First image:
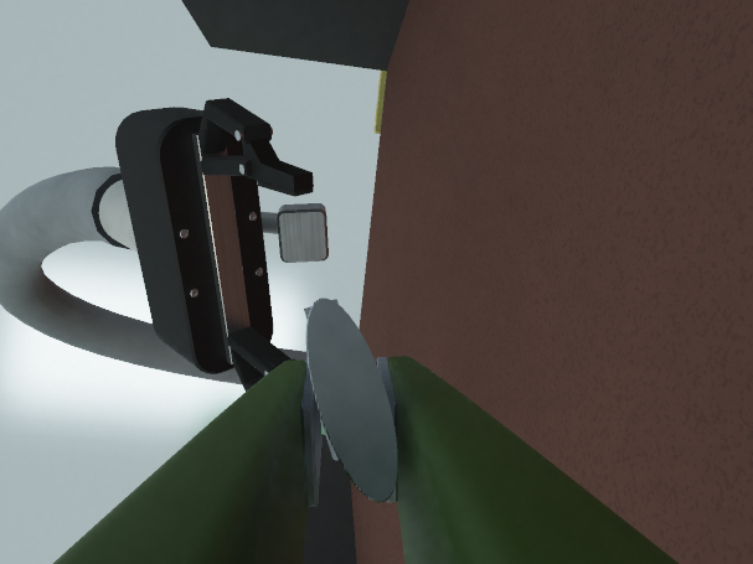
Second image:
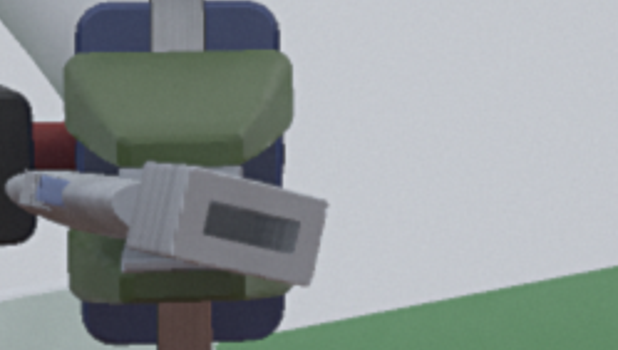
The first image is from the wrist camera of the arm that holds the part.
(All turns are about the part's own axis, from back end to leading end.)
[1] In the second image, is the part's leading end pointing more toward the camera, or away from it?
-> Toward
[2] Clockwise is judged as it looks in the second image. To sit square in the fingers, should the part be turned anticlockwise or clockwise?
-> Anticlockwise
